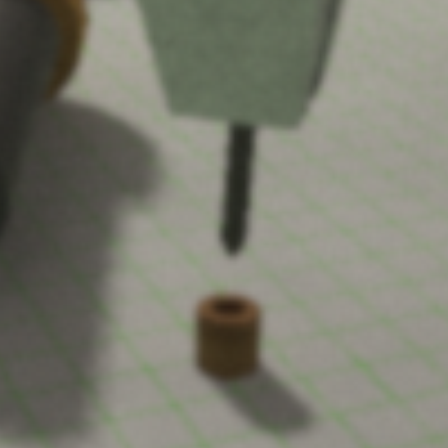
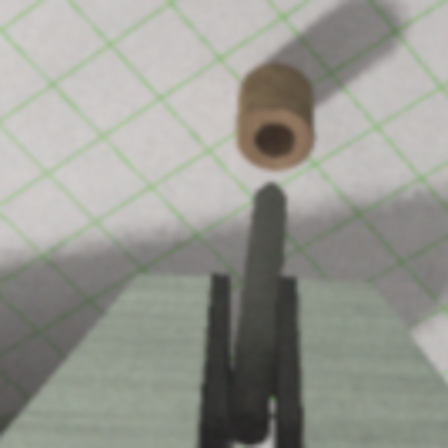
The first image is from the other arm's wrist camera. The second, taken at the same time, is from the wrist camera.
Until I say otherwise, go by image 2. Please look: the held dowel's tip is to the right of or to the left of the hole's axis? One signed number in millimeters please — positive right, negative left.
-0.3
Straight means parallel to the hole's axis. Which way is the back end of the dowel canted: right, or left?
It's canted left.
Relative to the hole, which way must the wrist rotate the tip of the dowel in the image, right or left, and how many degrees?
Left, 3 degrees
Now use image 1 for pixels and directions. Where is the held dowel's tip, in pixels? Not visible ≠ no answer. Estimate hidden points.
x=231, y=255
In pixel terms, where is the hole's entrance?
x=229, y=307
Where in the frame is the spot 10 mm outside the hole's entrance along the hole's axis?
x=231, y=248
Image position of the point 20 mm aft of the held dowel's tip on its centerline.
x=242, y=128
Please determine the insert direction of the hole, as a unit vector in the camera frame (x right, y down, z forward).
[-0.01, 0.91, 0.41]
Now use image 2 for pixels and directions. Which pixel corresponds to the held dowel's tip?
x=271, y=187
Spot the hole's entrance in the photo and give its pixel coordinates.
x=275, y=140
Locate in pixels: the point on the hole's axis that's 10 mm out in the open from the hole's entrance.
x=274, y=193
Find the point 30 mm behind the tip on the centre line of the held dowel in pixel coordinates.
x=250, y=402
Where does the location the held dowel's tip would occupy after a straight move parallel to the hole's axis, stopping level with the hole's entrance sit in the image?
x=272, y=140
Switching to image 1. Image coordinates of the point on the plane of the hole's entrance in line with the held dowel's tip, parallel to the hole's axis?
x=229, y=307
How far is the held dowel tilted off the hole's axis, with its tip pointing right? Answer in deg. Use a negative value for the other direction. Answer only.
-2
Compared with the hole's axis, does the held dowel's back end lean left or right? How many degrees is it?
Right, 2°
